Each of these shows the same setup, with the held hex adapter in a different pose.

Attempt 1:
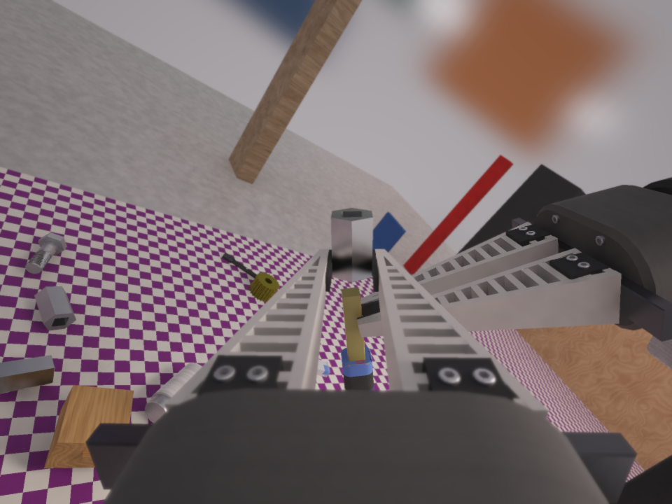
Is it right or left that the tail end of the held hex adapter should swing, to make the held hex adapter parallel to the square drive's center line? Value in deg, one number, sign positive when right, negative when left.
-4

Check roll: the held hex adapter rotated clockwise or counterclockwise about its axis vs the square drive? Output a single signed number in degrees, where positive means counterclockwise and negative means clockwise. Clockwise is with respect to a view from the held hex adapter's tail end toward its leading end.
-6

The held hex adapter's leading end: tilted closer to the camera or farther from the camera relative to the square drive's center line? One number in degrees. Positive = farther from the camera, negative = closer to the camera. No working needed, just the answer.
0
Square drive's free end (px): (350, 292)
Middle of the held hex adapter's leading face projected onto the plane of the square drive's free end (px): (353, 294)
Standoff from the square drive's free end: 12.5 mm

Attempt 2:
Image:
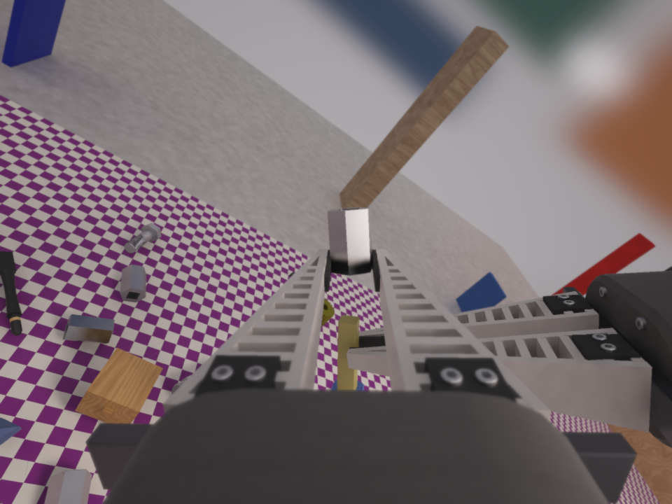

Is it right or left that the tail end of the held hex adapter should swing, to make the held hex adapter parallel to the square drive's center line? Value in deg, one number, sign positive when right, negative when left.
5

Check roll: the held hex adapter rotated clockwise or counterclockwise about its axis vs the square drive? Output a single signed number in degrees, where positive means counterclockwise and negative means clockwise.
4

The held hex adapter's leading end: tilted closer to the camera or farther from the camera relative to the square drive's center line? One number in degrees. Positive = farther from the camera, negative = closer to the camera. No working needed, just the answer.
-5
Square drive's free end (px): (349, 319)
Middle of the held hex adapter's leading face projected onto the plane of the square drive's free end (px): (351, 318)
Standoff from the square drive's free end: 26.2 mm

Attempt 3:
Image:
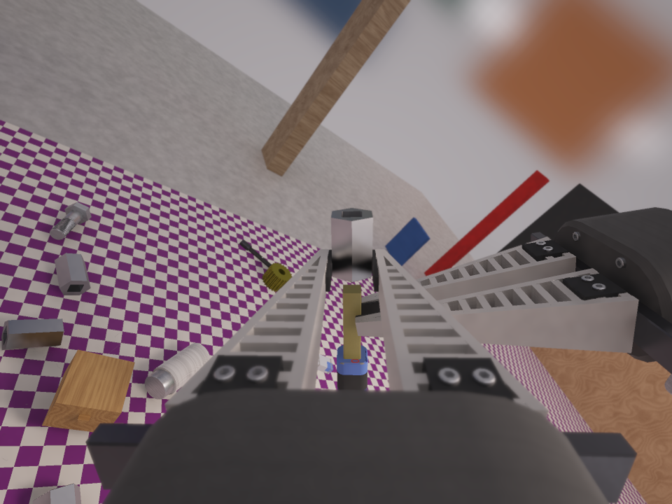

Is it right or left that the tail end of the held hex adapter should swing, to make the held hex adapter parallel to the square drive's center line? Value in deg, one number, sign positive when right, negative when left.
0

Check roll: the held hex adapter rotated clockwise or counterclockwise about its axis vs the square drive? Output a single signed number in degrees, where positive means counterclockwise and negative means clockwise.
0

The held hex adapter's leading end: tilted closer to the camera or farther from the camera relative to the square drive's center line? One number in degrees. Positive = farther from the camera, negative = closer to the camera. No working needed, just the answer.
0
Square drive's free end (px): (352, 288)
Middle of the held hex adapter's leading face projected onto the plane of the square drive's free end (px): (352, 288)
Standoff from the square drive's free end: 9.2 mm

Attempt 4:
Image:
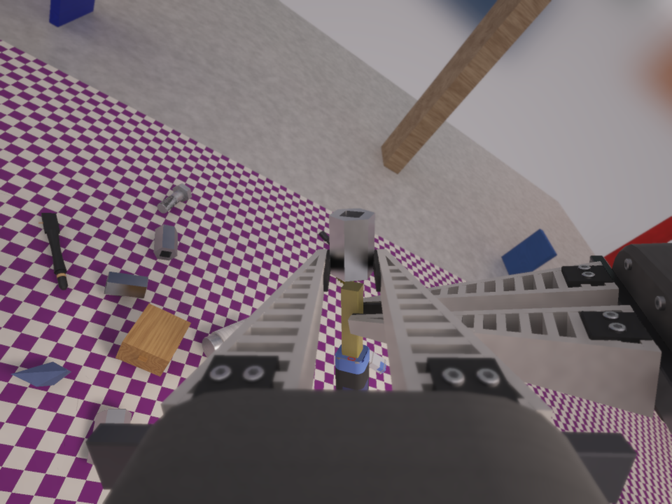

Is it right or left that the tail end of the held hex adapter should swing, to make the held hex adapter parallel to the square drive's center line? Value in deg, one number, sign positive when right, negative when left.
0

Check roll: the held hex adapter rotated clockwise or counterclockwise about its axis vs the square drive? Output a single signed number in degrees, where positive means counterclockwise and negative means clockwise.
0

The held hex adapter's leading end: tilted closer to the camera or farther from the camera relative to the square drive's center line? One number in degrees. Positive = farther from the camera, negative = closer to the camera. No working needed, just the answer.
0
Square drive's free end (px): (352, 286)
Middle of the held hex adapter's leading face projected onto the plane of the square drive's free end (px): (352, 286)
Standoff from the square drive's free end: 7.7 mm

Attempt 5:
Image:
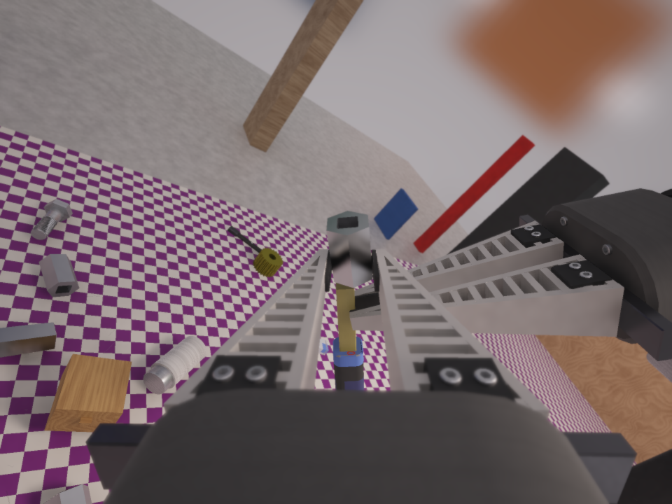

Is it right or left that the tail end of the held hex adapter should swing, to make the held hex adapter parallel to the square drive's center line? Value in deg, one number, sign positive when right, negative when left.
4

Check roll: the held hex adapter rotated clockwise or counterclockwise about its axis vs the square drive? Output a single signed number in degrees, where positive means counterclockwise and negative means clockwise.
-3

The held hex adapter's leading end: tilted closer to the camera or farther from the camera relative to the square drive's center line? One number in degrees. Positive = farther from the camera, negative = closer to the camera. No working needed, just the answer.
9
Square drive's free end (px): (344, 284)
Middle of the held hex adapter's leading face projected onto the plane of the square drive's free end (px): (353, 283)
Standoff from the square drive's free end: 5.8 mm

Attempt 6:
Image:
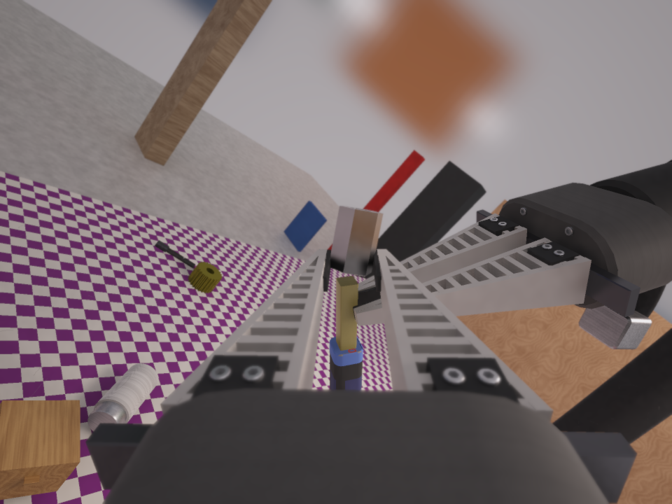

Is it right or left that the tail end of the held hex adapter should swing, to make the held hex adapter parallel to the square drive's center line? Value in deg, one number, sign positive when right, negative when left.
-10

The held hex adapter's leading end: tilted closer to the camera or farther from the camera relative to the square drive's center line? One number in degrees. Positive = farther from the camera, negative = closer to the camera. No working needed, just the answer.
-16
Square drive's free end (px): (347, 280)
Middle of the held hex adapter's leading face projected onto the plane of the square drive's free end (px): (349, 283)
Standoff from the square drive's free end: 7.9 mm
